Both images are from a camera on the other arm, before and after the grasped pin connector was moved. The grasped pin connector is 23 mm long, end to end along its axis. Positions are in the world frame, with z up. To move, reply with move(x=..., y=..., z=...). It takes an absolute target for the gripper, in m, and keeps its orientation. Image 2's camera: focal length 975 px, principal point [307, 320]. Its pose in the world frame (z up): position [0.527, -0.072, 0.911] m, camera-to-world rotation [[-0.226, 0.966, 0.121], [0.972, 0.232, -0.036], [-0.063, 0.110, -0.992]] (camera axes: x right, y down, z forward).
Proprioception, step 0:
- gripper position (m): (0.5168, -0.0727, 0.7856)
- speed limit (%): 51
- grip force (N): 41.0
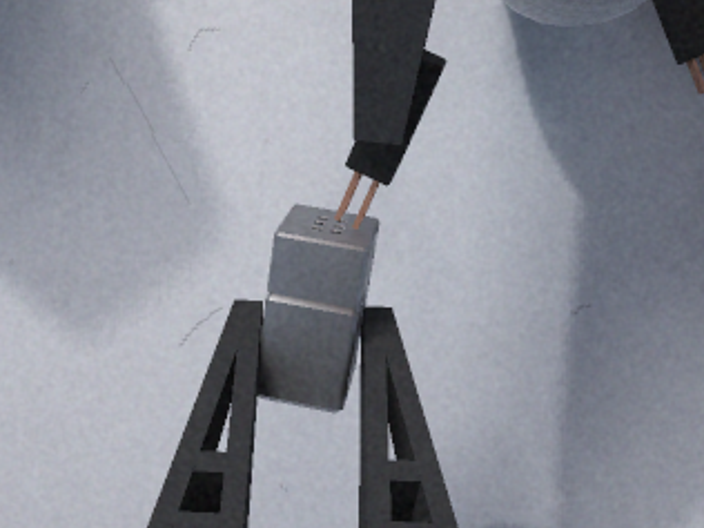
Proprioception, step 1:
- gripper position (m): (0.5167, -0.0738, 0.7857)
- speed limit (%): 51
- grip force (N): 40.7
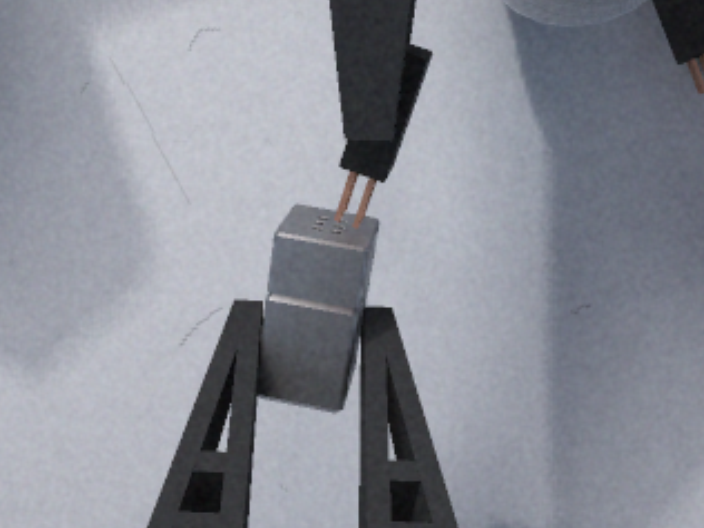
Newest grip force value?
40.7 N
